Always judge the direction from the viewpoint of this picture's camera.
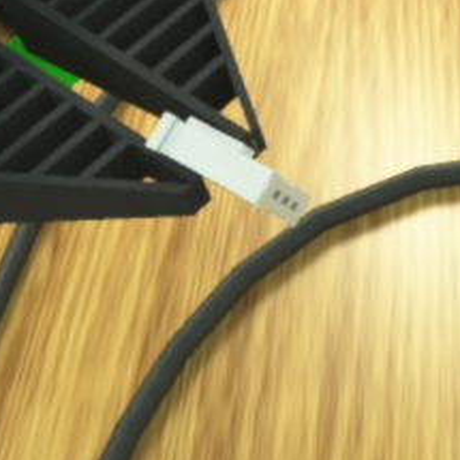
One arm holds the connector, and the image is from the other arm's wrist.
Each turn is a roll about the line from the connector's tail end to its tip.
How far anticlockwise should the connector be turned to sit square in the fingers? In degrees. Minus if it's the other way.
-23.9
